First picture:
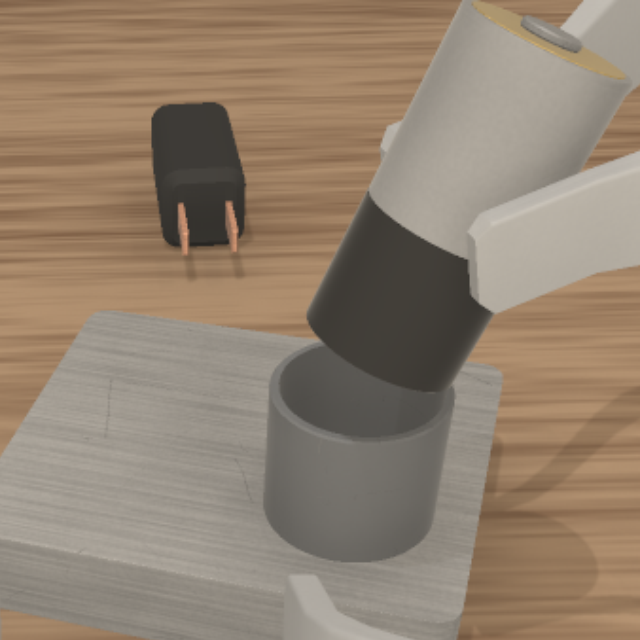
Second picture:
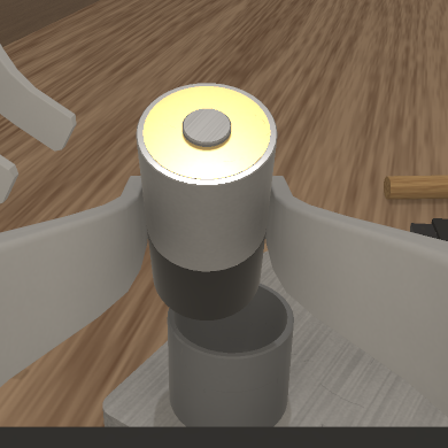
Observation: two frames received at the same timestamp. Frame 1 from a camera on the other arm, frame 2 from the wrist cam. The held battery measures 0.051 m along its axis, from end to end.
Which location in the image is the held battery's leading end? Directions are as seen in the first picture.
[378, 347]

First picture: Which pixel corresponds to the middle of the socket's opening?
[361, 387]

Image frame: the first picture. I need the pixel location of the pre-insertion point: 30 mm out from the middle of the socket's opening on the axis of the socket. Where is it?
[380, 225]

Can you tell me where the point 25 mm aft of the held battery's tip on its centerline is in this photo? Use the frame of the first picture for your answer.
[457, 204]

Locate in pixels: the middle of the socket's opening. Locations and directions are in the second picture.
[230, 313]

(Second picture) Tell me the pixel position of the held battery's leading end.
[206, 272]

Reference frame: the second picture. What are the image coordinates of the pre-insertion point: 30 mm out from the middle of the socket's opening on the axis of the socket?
[233, 208]

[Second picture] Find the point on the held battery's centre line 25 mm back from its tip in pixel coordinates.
[206, 210]

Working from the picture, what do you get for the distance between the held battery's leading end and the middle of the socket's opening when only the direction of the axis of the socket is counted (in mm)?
11.8

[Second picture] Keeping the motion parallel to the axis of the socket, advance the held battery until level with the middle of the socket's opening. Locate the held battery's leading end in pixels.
[206, 311]

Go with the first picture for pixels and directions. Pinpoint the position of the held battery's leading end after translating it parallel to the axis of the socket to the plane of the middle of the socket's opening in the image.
[371, 407]

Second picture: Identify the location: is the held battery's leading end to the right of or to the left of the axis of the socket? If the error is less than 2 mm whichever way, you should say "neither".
left

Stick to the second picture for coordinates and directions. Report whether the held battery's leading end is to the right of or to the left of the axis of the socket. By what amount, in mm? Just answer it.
6.0 mm left

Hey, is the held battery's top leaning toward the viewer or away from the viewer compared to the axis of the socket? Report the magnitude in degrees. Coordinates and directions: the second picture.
24° toward

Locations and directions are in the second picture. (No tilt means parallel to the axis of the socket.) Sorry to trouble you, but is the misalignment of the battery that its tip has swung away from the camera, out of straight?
Yes

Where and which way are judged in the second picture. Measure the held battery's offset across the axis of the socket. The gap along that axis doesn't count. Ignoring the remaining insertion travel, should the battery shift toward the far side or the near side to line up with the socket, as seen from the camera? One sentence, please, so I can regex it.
It should shift toward the near side.

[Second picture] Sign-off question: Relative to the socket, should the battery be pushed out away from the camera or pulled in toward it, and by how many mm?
In toward the camera, 0.7 mm

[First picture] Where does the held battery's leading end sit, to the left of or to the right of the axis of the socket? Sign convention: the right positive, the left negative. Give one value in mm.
2.0

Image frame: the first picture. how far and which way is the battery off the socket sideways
2.0 mm right

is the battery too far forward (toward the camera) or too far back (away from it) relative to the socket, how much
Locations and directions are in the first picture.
too far forward, 5.7 mm

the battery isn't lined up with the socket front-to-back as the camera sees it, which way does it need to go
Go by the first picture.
back, away from the camera
